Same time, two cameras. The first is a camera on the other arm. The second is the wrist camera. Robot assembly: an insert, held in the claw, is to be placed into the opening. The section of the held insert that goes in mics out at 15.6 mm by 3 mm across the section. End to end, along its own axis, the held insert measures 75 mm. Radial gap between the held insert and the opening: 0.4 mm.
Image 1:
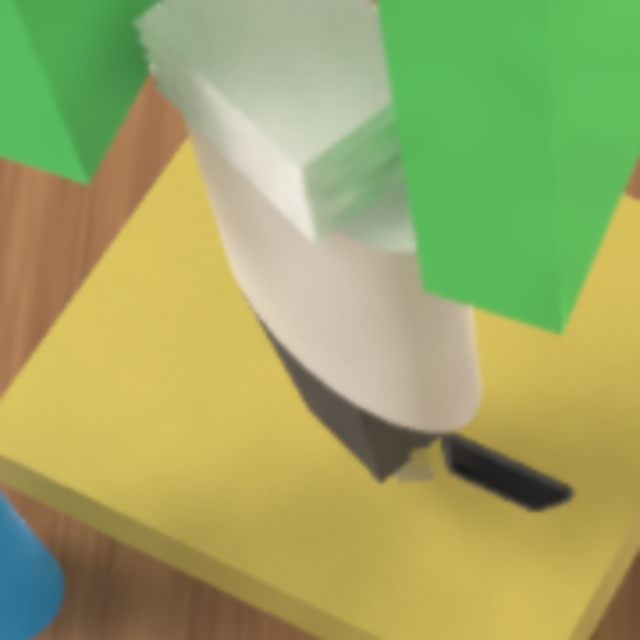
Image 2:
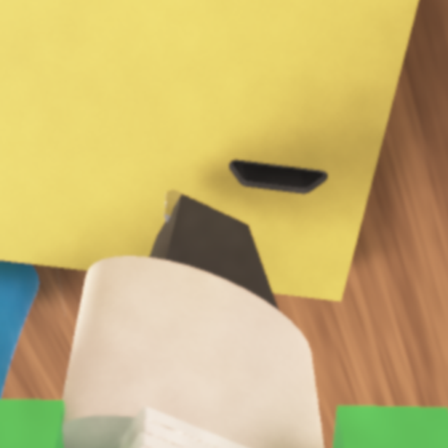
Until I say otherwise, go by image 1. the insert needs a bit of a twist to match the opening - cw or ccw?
ccw

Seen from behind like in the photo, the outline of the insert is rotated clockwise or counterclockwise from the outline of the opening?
clockwise

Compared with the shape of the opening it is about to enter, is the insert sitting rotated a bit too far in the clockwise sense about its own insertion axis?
Yes

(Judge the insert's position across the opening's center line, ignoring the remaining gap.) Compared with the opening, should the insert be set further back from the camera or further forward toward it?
Further forward

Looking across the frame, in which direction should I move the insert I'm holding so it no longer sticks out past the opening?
To the right.

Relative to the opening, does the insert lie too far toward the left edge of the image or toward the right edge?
It lies too far toward the left edge.
